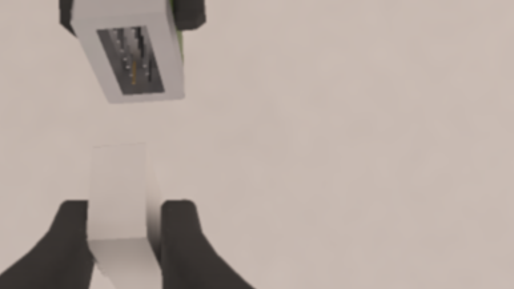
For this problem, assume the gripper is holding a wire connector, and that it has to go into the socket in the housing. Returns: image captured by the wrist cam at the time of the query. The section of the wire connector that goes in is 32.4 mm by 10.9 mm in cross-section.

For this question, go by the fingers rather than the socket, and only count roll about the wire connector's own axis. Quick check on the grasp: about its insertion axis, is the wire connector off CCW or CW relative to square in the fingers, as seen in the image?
CCW

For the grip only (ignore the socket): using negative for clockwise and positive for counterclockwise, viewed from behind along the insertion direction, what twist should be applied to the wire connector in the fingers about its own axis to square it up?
-8°

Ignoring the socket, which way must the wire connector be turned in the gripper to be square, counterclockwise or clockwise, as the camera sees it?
It must be turned clockwise in the gripper.

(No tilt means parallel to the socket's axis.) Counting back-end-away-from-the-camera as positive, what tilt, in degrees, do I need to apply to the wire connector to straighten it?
6 degrees

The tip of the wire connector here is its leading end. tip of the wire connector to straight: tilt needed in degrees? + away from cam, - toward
-6°
